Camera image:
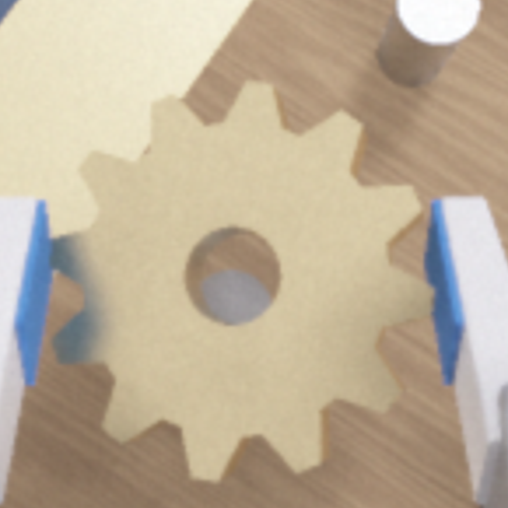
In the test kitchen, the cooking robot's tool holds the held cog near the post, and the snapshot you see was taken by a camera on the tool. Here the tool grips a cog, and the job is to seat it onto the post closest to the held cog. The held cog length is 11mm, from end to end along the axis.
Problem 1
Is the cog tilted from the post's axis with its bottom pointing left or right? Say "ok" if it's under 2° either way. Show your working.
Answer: Bottom at [246, 279]
10 mm back along its center line: [234, 276]
If it were straight, that would be at [246, 274]
The difference has a component of 12.6 px left
At about 7.0 px/mm, that's 12.6 / 7.0 = 1.8 mm
Its top leans asin(1.8 / 10) = 10° that way, so its bottom points right
Answer: Right
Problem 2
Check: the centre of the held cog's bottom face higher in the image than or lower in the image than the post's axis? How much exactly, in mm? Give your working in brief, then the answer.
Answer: Bottom at [246, 279], post at [231, 311]
Gap along the axis ≈ 17.6 mm
Pushed straight on, it lands at [245, 287]
Its miss has a component of 24.1 px toward the top of the picture
Scale that way ≈ 6.09 px/mm
Offset = 24.1 / 6.09 = 4.0 mm
Answer: 4.0 mm higher
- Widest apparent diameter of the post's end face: 84 px
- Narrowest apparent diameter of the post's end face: 82 px
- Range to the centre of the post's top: 19.4 cm
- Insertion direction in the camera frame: [0.00, 0.20, 0.98]
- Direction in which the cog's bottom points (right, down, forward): [0.18, 0.18, 0.97]
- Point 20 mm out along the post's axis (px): [230, 305]
